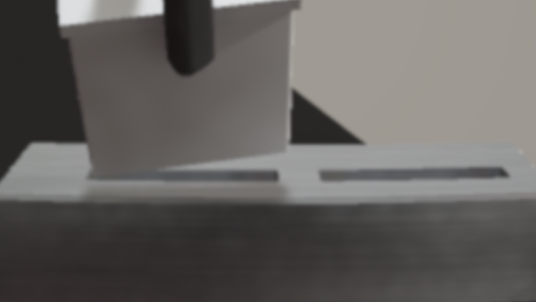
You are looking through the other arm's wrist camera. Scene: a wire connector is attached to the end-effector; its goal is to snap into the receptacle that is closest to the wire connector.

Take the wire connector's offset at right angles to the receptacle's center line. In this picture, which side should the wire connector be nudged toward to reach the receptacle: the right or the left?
It should be nudged toward the left.

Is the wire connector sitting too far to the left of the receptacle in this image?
No

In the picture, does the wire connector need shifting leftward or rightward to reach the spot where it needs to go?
It needs shifting leftward.

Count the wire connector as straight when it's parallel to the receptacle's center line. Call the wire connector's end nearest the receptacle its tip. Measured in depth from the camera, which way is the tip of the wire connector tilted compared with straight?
Away from the camera

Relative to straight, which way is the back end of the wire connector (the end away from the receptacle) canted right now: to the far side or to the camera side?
Camera side

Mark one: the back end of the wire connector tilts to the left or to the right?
left

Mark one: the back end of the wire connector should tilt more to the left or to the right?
right

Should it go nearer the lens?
No

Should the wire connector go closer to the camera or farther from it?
Farther

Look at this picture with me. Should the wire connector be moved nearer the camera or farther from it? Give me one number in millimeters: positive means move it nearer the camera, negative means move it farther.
-4.4 mm

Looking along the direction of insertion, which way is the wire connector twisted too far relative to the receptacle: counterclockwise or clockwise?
counterclockwise

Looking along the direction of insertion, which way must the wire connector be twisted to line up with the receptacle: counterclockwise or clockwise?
clockwise
